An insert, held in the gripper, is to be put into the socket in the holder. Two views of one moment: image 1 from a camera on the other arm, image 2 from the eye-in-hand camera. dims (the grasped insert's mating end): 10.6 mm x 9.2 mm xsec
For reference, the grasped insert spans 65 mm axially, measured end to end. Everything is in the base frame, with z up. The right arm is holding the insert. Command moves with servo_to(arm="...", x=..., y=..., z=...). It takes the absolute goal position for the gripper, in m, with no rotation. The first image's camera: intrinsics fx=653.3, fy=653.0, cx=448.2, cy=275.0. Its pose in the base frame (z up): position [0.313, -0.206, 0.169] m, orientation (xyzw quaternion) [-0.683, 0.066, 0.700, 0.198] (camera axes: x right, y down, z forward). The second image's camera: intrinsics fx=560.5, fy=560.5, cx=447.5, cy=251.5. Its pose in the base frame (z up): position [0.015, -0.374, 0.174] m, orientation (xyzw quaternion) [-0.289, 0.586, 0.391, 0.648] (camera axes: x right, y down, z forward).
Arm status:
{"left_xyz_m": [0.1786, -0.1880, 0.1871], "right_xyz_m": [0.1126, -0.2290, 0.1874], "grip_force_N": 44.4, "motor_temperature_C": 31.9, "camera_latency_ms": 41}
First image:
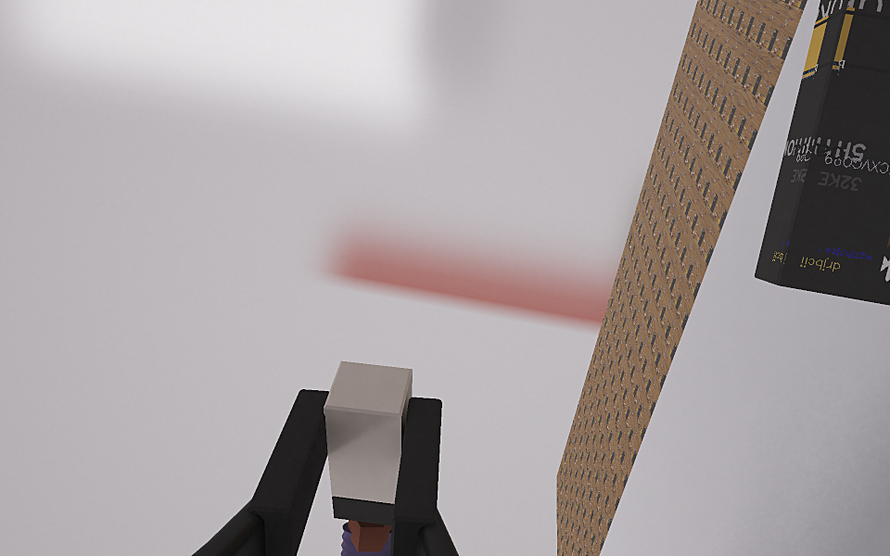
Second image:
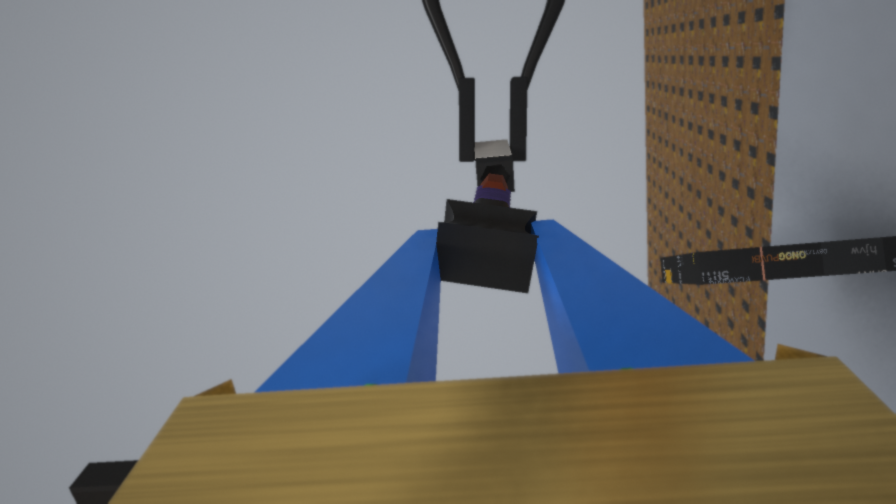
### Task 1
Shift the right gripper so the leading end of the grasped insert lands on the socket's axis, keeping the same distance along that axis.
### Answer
servo_to(arm="right", x=0.1132, y=-0.2298, z=0.1867)
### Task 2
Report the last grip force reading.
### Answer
44.4 N
